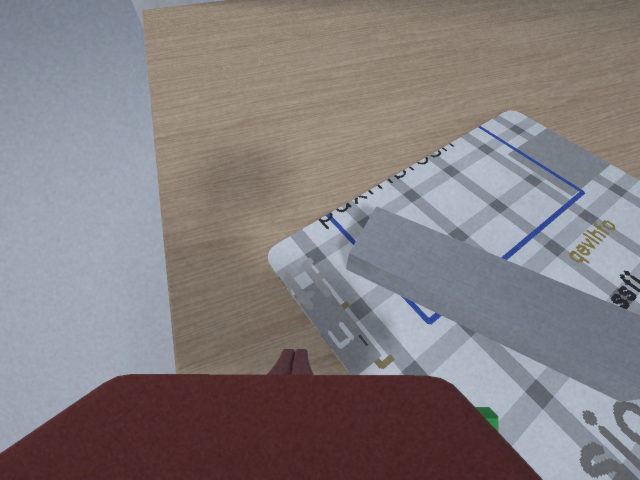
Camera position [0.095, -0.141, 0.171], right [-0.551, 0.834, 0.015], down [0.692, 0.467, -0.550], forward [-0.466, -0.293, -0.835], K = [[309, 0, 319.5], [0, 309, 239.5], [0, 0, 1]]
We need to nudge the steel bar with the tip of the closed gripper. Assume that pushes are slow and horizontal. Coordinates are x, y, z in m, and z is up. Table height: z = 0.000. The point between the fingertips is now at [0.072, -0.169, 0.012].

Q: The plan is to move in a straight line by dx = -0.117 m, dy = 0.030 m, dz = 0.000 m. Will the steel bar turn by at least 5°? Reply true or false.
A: true
